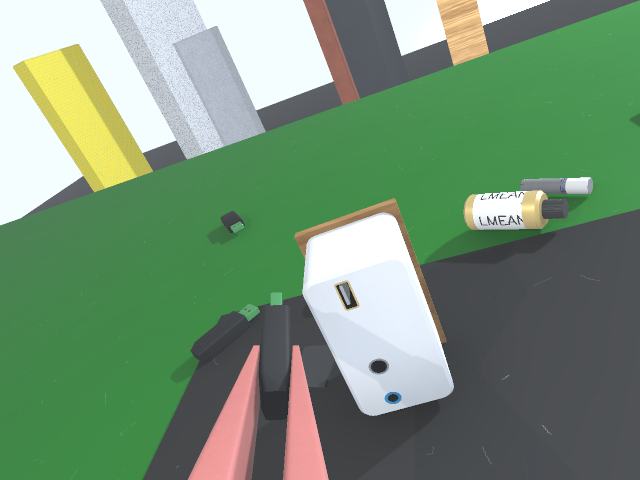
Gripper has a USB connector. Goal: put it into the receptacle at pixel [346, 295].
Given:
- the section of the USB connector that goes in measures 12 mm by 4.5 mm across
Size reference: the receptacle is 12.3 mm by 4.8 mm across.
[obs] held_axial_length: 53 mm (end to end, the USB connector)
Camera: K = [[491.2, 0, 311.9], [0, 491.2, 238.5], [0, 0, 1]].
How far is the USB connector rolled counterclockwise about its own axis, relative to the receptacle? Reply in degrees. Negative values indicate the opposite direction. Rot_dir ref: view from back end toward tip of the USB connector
-22

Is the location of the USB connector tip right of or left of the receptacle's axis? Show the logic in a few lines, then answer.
Tip at (276, 304), receptacle at (346, 295)
Gap along the axis ≈ 2.5 mm
Pushed straight in, it lands at (277, 301)
Its miss has a component of 69.1 px left
Scale that way ≈ 2.48 px/mm
Offset = 69.1 / 2.48 = 27.9 mm
So: Left

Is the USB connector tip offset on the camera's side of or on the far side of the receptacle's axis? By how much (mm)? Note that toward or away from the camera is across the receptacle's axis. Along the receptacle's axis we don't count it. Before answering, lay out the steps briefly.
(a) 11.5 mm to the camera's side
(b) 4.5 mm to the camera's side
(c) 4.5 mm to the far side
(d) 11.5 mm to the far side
Tip at (276, 304), receptacle at (346, 295)
Gap along the axis ≈ 2.5 mm
Pushed straight in, it lands at (277, 301)
Its miss has a component of 9.2 px away from the camera
Scale that way ≈ 2.06 px/mm
Offset = 9.2 / 2.06 = 4.5 mm
So: c

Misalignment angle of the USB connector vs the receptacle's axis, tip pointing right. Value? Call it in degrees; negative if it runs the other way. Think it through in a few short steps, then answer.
Tip at (276, 304)
50 mm back along its center line: (275, 399)
If it were straight, that would be at (261, 398)
The difference has a component of 14.4 px right
At about 3.22 px/mm, that's 14.4 / 3.22 = 4.5 mm
Its back end leans asin(4.5 / 50) = 5° that way, so its tip points left
So: -5

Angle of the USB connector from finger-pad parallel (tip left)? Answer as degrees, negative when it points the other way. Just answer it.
+3

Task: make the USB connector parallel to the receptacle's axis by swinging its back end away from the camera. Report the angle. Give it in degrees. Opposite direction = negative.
0

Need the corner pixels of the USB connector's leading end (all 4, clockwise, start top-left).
(270, 292), (282, 292), (282, 316), (271, 317)

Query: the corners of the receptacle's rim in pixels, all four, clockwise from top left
(335, 285), (347, 281), (357, 305), (346, 309)

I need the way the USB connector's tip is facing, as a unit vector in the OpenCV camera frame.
[-0.06, -0.47, 0.88]

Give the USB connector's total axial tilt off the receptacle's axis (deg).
5°
